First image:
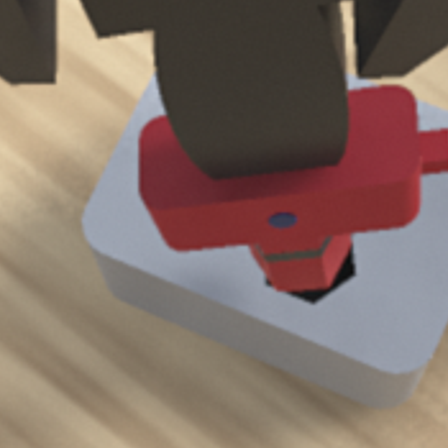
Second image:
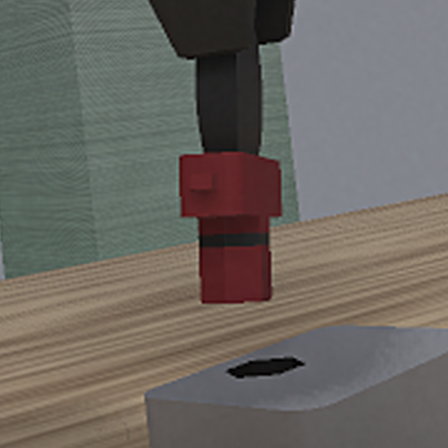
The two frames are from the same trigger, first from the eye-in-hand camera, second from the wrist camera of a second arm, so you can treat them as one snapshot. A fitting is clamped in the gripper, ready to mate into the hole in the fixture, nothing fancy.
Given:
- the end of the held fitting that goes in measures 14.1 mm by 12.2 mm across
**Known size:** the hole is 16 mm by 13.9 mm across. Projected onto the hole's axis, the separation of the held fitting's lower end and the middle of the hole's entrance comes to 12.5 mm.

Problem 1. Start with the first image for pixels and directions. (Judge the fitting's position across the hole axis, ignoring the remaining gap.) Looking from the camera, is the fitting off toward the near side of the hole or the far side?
Near side

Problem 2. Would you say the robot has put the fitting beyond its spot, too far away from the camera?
No

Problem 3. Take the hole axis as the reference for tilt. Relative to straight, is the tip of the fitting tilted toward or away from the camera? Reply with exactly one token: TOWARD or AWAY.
TOWARD

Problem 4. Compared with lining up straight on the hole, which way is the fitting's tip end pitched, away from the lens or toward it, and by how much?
Toward the lens, 2°

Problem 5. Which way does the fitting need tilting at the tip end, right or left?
Left

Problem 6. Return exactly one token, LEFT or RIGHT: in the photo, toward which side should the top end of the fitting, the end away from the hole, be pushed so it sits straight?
RIGHT

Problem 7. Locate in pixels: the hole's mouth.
(308, 255)

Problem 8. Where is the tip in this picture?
(301, 251)

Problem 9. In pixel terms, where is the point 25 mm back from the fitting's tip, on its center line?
(277, 158)

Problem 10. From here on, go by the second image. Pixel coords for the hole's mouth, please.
(265, 367)

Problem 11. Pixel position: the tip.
(236, 302)

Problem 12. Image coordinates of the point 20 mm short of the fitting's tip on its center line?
(233, 197)

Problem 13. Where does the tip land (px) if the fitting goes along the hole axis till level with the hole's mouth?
(244, 367)

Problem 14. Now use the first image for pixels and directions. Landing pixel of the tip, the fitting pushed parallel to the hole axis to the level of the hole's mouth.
(299, 284)

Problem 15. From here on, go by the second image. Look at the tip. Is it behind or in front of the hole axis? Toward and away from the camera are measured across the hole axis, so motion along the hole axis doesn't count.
Behind

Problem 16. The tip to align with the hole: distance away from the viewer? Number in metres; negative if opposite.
-0.003

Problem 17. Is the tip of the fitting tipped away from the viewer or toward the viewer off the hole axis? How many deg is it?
Toward, 7 deg

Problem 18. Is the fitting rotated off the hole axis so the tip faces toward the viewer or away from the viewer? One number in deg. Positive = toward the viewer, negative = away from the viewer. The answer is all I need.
7
